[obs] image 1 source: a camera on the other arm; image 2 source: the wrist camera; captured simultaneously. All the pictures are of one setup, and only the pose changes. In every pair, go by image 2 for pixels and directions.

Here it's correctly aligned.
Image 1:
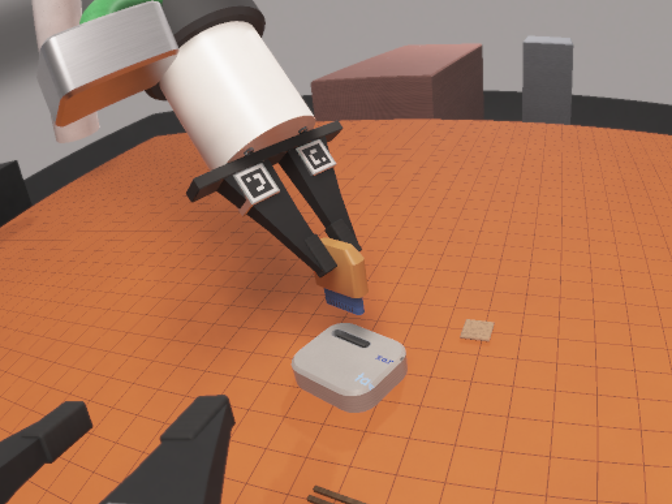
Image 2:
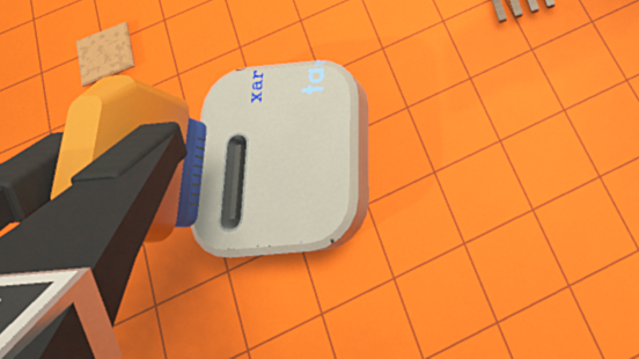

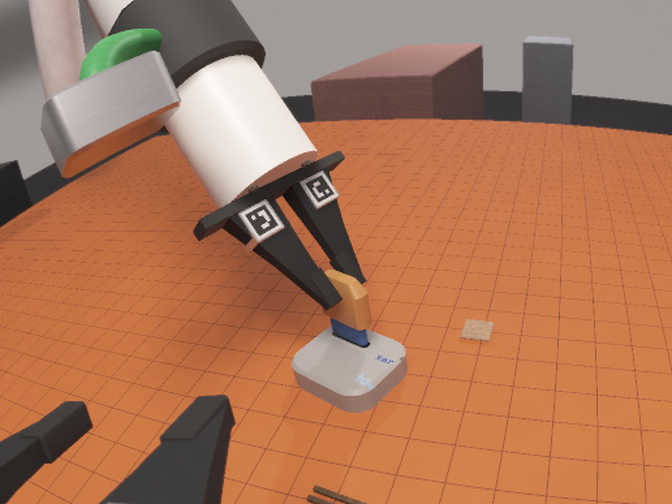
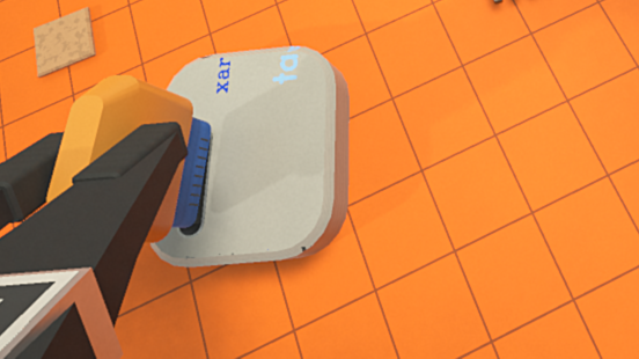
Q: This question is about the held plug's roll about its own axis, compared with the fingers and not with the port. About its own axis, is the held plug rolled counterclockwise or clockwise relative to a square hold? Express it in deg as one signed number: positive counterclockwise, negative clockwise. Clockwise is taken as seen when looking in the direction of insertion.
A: -4
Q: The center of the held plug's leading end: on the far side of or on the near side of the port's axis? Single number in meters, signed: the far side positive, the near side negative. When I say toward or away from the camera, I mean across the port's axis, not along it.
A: -0.001
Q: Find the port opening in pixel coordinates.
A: (195, 180)

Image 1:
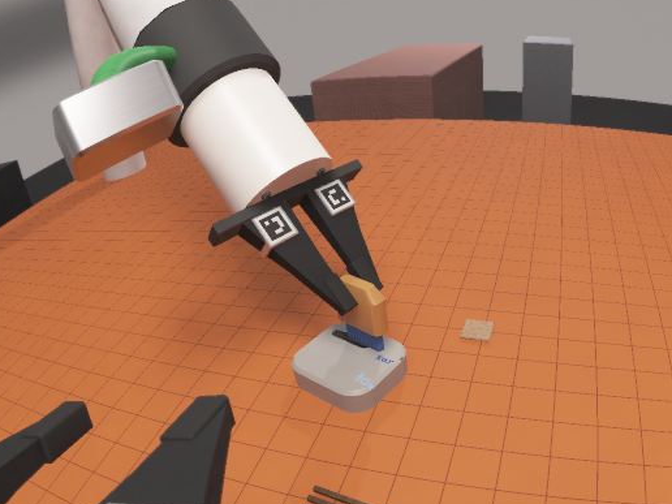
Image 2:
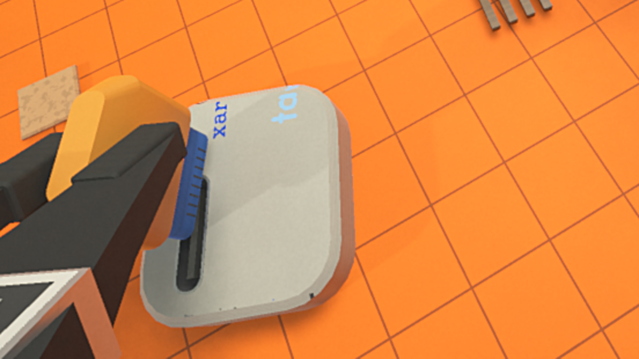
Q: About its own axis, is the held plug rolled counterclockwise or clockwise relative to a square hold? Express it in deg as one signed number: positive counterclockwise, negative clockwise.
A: 0
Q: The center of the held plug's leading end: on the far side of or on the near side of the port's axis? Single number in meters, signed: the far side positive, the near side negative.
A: 0.004
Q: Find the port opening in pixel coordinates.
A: (192, 231)

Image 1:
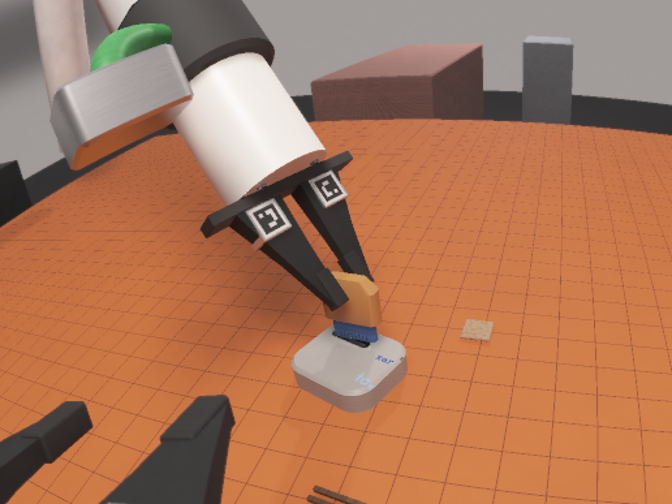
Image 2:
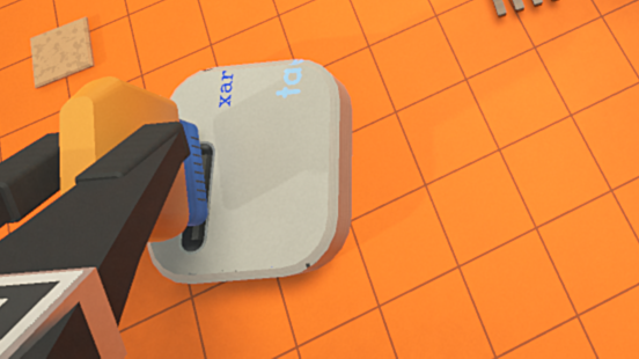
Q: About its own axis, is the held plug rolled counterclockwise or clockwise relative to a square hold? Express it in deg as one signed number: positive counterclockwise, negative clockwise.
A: 13
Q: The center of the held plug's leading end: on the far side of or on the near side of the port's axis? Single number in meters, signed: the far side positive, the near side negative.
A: 0.001
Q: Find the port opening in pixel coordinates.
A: (197, 195)

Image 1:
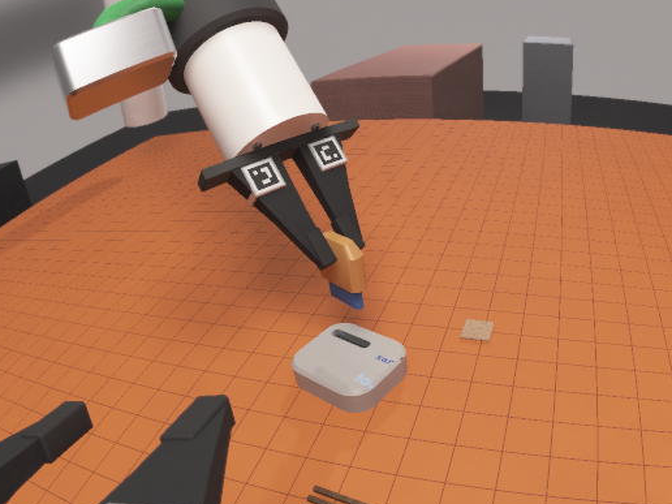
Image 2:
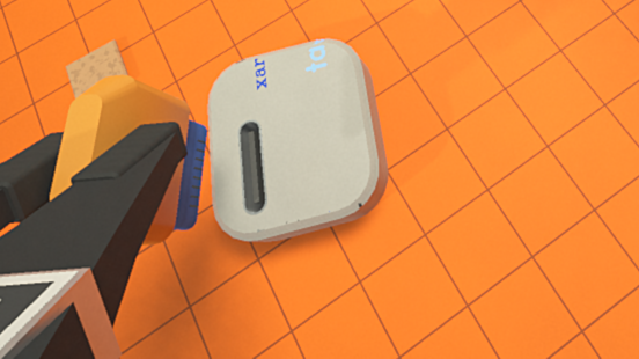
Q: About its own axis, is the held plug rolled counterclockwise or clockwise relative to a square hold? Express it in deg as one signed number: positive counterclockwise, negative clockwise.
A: 0
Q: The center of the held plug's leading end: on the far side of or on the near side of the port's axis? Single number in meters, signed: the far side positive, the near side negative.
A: 0.003
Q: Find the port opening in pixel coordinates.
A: (252, 165)

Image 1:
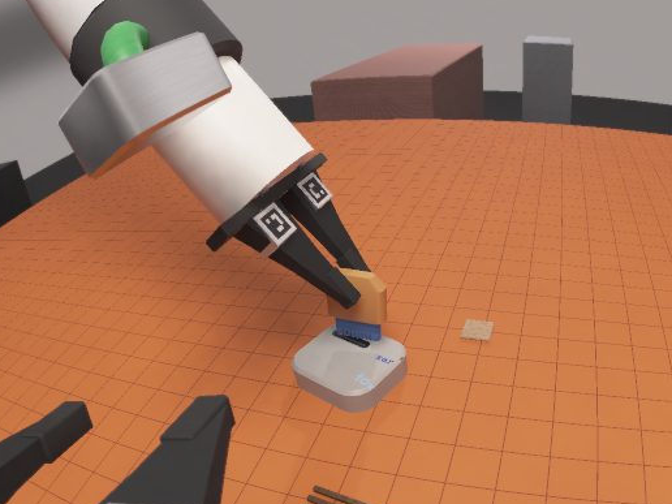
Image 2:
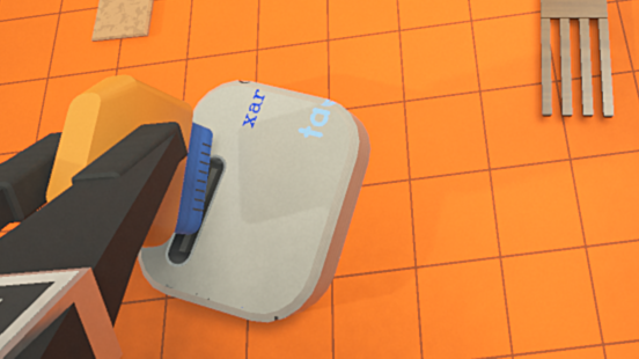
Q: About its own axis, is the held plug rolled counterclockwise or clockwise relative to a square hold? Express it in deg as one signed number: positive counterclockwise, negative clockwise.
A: 0
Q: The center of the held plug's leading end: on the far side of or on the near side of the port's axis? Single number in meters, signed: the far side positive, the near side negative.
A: -0.001
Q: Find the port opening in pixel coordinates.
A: (196, 208)
